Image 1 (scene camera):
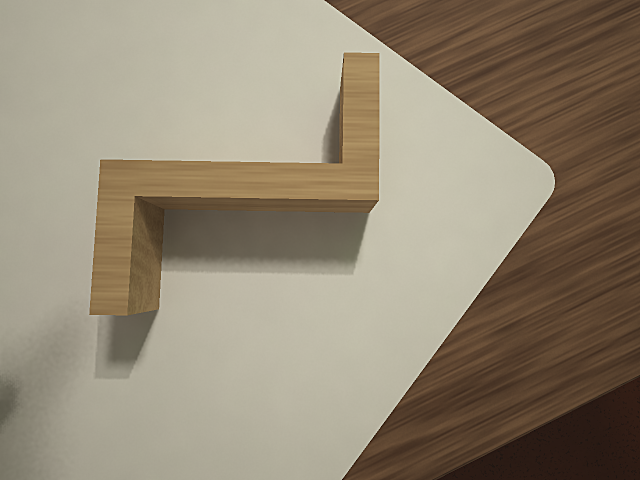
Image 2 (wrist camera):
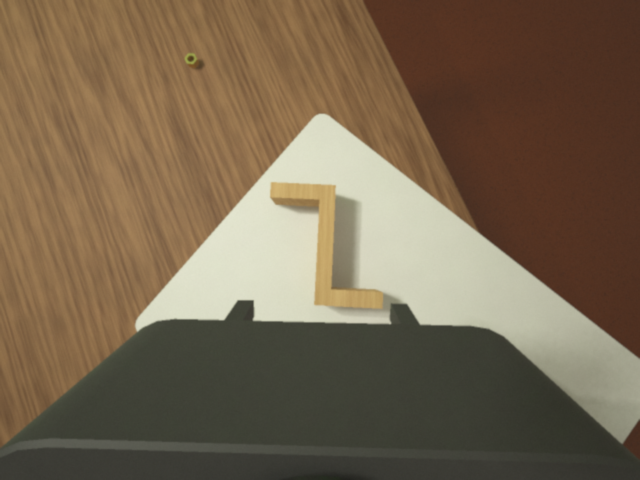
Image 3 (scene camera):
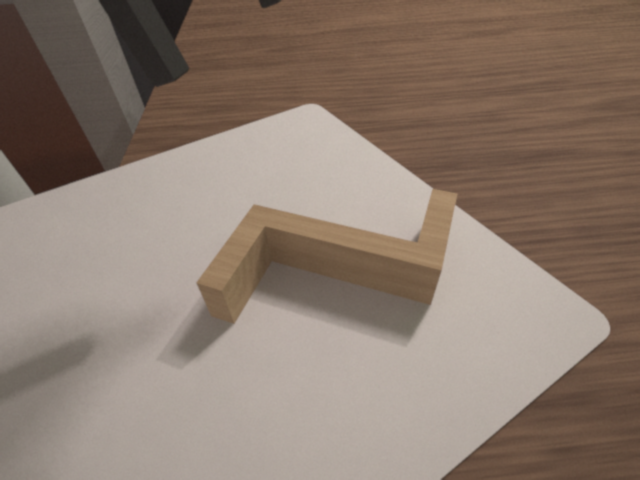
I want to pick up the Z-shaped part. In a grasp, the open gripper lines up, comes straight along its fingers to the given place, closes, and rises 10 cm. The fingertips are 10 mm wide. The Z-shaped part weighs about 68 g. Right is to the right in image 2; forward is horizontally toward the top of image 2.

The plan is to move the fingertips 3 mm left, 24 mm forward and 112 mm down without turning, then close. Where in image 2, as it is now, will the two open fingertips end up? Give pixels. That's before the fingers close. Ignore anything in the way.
(280, 265) and (358, 267)

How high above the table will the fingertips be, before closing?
24 mm

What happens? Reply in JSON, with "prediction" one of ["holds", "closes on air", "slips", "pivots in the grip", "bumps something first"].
{"prediction": "holds"}

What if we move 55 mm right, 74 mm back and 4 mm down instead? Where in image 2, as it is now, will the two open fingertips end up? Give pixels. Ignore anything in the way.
(350, 440) and (489, 444)

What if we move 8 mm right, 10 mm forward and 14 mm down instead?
(273, 288) and (396, 291)

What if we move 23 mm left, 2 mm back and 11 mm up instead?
(207, 315) and (352, 318)

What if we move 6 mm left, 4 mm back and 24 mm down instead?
(254, 307) and (371, 310)

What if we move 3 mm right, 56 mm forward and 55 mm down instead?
(276, 226) and (373, 228)

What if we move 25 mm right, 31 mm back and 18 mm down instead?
(299, 354) and (423, 357)

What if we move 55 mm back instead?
(252, 408) and (392, 412)

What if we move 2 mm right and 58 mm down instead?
(275, 295) and (373, 297)
